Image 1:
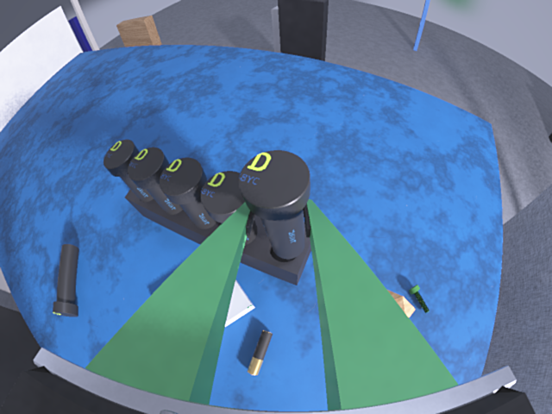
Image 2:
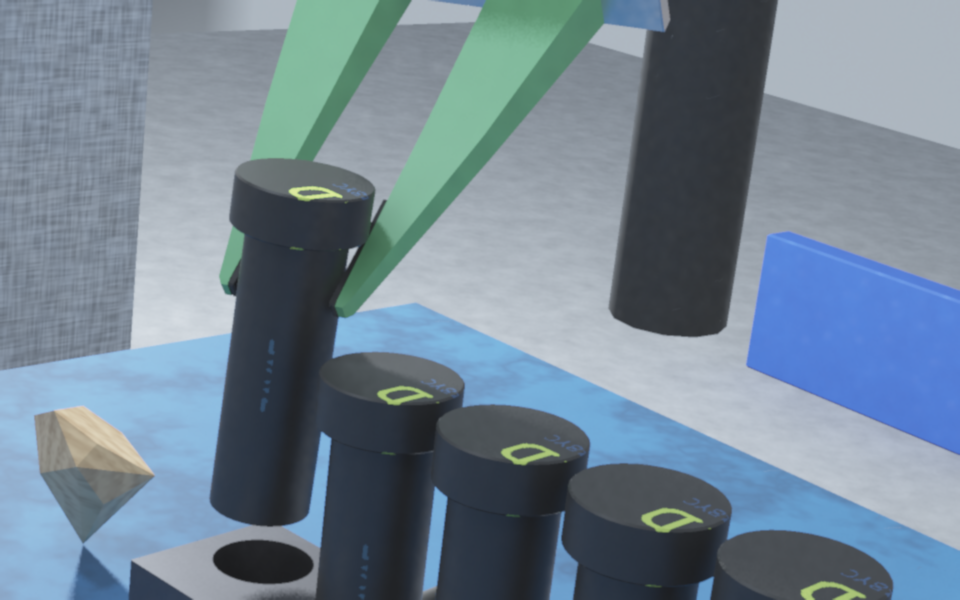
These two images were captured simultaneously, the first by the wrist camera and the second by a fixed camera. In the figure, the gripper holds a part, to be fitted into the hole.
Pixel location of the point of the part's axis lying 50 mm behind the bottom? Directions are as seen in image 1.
(282, 214)
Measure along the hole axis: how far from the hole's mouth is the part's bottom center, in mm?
15.1 mm
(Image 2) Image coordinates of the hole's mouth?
(263, 561)
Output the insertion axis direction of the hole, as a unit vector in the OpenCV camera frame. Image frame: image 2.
[-0.11, 0.95, 0.30]
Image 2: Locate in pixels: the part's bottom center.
(259, 503)
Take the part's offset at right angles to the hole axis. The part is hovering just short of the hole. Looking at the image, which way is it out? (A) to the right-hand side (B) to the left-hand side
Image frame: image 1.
A
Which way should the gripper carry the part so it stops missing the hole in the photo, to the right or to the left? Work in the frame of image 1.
It should carry it to the left.
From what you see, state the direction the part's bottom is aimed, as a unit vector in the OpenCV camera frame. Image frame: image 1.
[0.10, 0.49, 0.87]
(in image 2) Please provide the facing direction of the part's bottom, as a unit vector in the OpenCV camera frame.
[-0.16, 0.93, 0.32]
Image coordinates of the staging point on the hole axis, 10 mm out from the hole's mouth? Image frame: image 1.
(284, 243)
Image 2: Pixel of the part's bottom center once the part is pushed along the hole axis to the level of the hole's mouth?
(255, 555)
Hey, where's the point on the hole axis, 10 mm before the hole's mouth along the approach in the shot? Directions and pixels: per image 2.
(266, 527)
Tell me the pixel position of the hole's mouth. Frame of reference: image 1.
(284, 247)
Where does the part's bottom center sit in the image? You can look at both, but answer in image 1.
(288, 243)
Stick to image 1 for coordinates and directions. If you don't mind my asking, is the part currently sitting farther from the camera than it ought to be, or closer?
closer
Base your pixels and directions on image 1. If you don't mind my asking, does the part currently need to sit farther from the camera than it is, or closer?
farther
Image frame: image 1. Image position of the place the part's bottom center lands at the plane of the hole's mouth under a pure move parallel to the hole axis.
(288, 249)
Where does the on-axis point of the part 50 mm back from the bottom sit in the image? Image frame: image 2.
(284, 328)
